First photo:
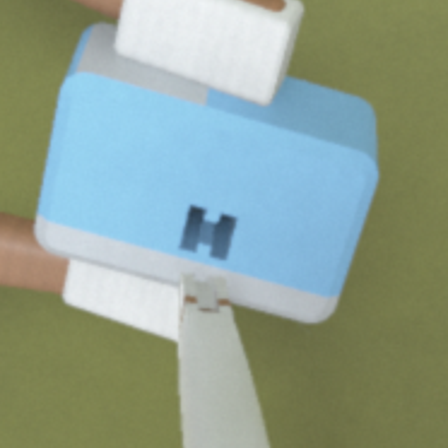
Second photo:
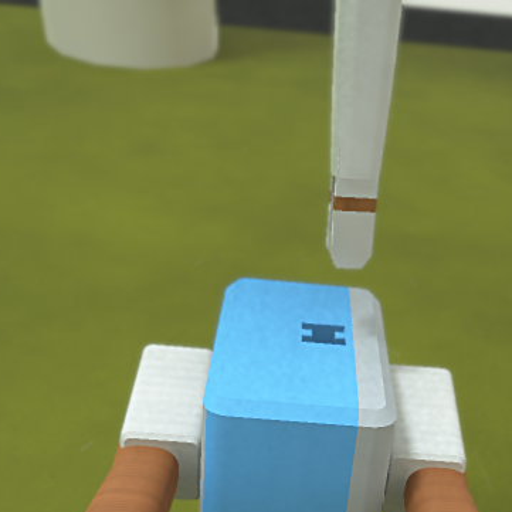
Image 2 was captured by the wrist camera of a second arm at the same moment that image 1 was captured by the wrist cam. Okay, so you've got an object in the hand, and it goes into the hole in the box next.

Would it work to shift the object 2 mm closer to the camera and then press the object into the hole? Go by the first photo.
Not yet. Swing the object's tail end 9° left, pivoting on its tip. Turn it 6° clockwise, as seen from its tail end. Then make that move, and push it straight in.
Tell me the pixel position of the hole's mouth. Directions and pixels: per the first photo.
[208, 233]
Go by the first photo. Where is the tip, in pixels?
[198, 286]
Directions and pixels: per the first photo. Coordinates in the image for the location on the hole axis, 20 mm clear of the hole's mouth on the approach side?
[193, 327]
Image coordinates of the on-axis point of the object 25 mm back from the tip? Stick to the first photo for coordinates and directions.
[221, 422]
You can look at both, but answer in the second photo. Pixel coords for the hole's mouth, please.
[323, 333]
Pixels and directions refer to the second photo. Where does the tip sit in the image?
[347, 265]
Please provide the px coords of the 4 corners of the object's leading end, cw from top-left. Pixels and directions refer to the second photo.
[333, 262], [357, 263], [361, 269], [337, 268]
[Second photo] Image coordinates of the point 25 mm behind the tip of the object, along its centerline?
[367, 18]
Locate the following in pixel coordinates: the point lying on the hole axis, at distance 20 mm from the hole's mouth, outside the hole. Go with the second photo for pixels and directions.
[342, 159]
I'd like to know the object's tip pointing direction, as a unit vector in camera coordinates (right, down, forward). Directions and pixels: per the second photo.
[-0.08, 0.92, 0.38]
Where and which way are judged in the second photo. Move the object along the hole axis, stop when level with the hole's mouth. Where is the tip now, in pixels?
[339, 334]
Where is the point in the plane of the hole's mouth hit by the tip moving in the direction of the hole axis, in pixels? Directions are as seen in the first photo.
[204, 249]
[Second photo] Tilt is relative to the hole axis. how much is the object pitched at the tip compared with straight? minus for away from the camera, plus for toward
+8°
